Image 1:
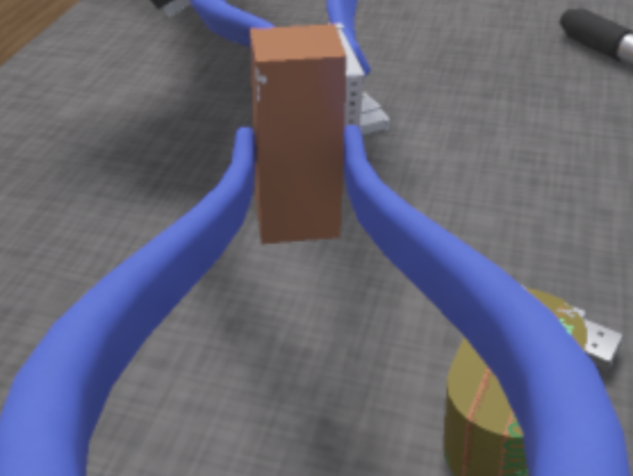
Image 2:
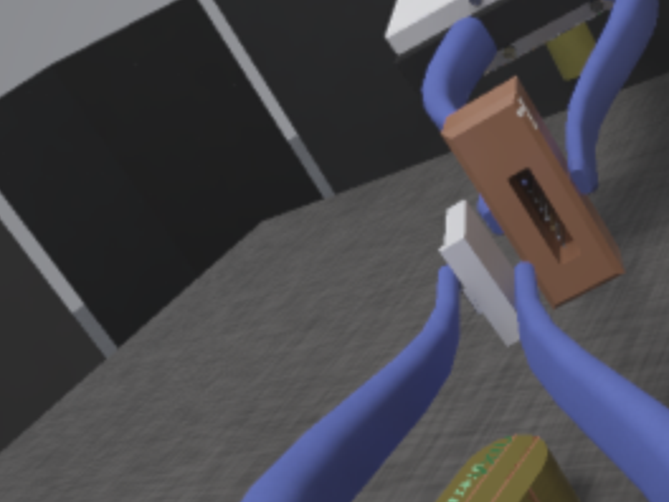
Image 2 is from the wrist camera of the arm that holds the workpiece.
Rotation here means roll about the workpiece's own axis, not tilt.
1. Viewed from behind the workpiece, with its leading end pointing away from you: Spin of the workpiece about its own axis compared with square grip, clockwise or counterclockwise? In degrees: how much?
30° counterclockwise

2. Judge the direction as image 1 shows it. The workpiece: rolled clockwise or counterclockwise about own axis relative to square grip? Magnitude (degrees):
30° clockwise

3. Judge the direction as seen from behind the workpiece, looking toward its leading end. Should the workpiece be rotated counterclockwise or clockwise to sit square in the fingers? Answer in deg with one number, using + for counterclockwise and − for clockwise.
-30

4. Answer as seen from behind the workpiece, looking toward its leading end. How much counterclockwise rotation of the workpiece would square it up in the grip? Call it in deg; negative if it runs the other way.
-30
